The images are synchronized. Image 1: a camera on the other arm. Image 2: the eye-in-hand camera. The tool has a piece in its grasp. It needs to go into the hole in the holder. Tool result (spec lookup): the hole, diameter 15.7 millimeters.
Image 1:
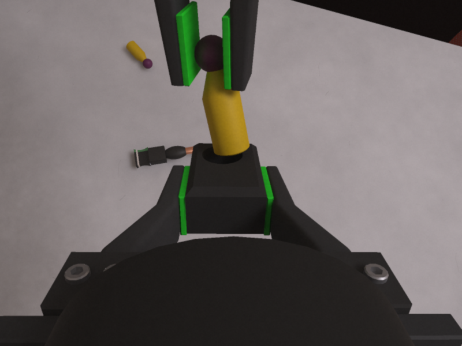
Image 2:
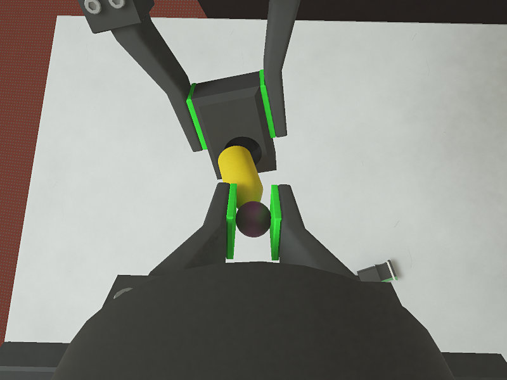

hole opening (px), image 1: (222,154)
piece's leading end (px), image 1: (232,149)
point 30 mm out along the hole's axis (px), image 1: (223,75)
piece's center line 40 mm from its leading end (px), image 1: (209,40)
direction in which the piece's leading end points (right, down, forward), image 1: [0.19, 0.90, 0.40]
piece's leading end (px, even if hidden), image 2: (234,159)
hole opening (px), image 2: (242,153)
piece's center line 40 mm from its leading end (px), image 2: (256,228)
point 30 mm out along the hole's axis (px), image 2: (240,199)
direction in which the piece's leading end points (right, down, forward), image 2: [-0.22, -0.63, 0.74]
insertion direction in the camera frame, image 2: [0.01, -0.61, 0.79]
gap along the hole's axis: 2 mm
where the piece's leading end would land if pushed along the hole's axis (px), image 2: (234,157)
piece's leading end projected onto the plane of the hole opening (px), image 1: (231,153)
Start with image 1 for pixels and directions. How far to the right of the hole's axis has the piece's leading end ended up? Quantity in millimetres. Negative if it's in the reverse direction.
+4
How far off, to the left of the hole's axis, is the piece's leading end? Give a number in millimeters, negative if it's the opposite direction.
-4
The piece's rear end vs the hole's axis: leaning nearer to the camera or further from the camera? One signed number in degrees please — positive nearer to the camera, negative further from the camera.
-5
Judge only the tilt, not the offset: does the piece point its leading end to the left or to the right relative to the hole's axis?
right
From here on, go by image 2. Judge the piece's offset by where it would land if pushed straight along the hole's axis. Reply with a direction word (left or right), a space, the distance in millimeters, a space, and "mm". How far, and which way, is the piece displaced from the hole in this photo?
left 3 mm
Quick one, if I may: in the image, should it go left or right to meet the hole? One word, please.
right
